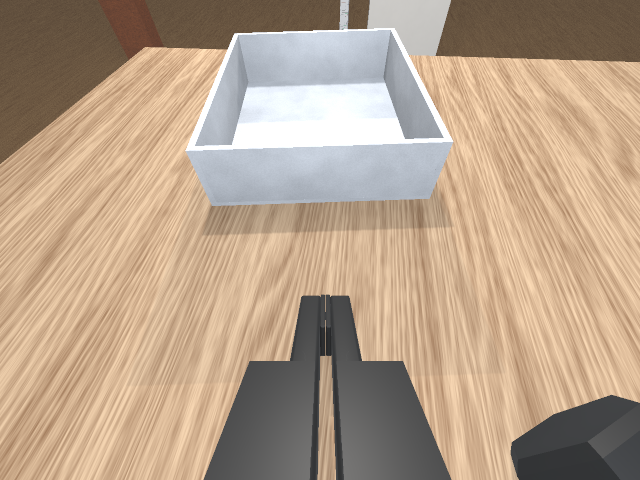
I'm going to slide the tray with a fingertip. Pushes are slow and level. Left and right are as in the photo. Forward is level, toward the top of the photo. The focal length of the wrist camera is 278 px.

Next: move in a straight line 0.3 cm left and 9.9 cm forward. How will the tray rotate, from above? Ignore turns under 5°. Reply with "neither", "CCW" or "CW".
neither

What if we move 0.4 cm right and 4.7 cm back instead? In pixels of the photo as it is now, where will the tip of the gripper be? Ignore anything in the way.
(338, 431)

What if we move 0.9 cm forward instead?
(325, 290)

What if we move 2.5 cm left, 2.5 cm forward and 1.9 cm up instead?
(269, 238)

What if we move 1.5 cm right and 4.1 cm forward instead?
(352, 236)

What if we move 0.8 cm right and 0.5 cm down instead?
(342, 311)

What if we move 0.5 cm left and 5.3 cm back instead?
(312, 452)
